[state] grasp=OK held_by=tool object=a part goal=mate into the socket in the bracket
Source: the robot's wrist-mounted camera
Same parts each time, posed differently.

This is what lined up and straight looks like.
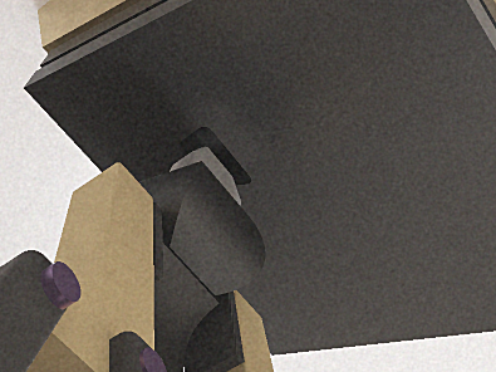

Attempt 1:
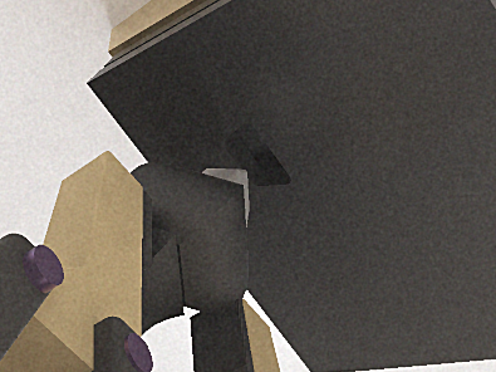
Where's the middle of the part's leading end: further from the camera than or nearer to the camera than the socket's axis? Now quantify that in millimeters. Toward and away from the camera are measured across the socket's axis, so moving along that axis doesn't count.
2.1 mm nearer
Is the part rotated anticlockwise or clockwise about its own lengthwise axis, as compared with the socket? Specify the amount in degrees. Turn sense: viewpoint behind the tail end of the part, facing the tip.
30.4° clockwise
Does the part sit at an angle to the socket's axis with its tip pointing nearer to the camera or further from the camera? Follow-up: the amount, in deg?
2.5° further
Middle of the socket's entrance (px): (254, 158)

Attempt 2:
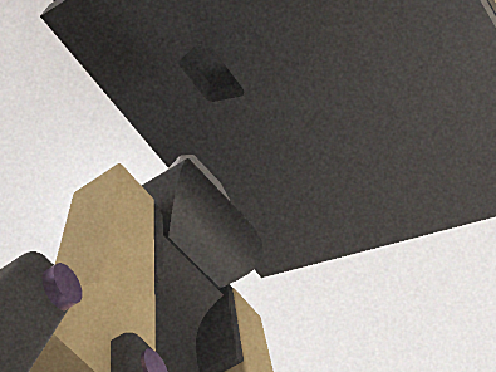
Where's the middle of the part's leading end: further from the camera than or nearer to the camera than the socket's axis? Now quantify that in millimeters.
4.4 mm further
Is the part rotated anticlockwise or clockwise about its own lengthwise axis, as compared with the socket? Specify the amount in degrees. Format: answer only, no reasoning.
5.6° anticlockwise
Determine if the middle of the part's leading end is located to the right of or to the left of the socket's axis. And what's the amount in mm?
5.1 mm right
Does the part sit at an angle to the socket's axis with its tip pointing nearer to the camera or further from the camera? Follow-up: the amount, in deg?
4.9° further
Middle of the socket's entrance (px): (209, 75)

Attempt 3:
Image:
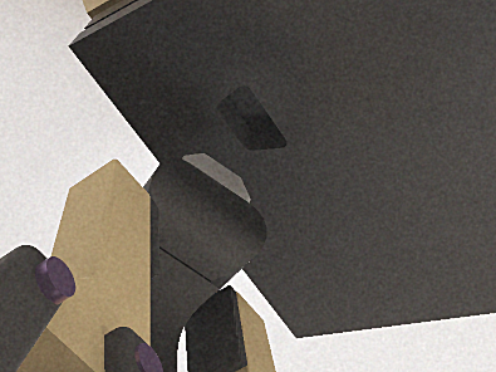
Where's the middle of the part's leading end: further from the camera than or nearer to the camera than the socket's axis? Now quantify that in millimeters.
6.0 mm further
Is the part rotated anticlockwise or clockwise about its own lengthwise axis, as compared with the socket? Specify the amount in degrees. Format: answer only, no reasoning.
26.2° anticlockwise
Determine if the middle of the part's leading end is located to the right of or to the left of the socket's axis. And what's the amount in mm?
1.6 mm left
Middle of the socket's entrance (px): (249, 122)

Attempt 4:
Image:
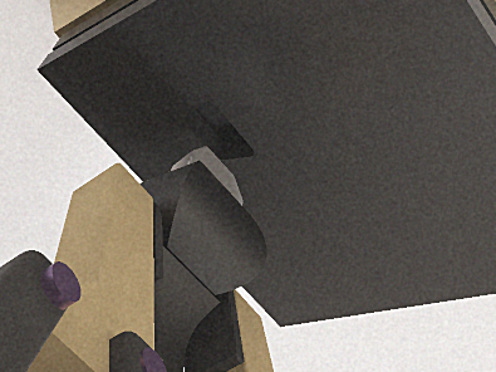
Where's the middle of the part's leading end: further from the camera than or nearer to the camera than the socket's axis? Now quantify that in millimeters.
2.0 mm nearer
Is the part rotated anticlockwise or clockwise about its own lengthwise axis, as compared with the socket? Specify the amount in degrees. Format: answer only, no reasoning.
1.2° anticlockwise
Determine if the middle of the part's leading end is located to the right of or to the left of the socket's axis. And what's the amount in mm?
1.3 mm right
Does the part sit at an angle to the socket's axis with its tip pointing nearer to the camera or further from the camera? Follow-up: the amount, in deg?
0.3° nearer
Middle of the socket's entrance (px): (216, 134)

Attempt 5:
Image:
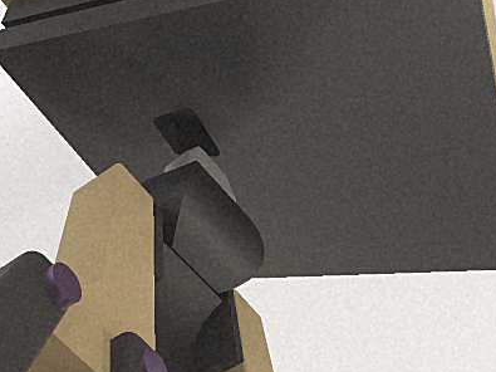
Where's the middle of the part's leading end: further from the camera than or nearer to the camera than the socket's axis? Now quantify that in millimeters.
2.9 mm further
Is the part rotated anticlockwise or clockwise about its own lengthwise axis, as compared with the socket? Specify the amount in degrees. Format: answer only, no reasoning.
16.5° anticlockwise
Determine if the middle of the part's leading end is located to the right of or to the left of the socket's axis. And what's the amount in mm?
4.3 mm right
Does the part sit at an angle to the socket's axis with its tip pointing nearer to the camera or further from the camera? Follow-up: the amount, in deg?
9.7° further
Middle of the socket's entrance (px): (185, 135)

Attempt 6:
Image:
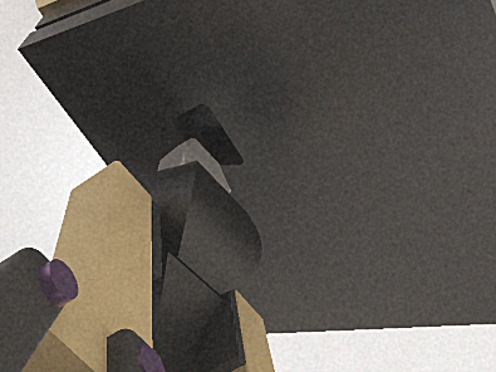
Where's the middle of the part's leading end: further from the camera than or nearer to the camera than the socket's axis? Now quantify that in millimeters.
2.0 mm further
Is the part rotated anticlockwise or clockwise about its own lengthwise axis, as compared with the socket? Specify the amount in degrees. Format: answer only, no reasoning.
1.6° anticlockwise
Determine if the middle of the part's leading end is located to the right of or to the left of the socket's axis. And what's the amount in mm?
0.5 mm left
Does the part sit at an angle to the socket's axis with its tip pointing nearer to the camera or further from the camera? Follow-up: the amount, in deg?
5.2° nearer
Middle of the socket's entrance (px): (206, 138)

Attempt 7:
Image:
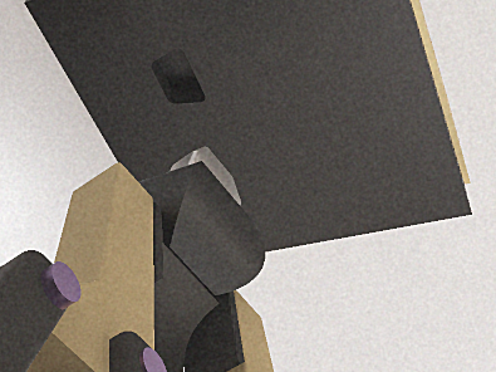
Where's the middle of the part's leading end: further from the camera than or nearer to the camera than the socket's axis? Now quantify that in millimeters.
7.2 mm nearer
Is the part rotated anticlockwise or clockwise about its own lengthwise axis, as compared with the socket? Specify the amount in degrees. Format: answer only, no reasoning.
13.1° anticlockwise
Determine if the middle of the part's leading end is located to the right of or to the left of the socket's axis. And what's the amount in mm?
11.1 mm right
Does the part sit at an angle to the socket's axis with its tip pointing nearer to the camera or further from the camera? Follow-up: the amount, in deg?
7.6° nearer
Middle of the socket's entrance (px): (177, 79)
